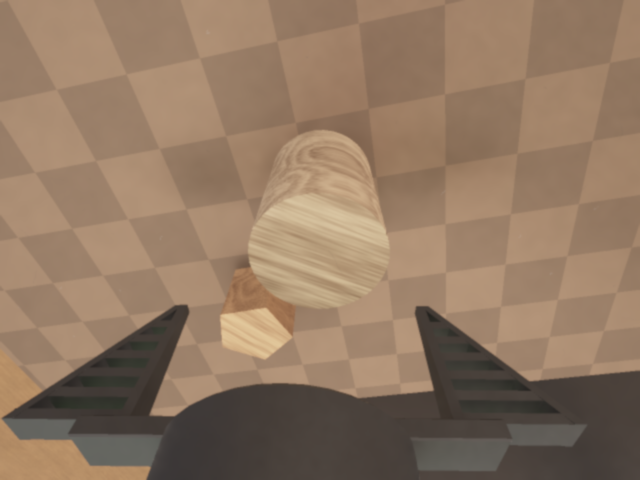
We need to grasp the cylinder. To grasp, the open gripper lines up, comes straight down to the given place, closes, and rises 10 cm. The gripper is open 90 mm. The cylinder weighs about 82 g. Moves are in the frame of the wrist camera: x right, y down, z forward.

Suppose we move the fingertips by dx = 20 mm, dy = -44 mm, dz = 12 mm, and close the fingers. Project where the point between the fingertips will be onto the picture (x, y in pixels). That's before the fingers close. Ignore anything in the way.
[348, 201]

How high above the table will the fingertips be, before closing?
34 mm

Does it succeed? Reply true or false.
true
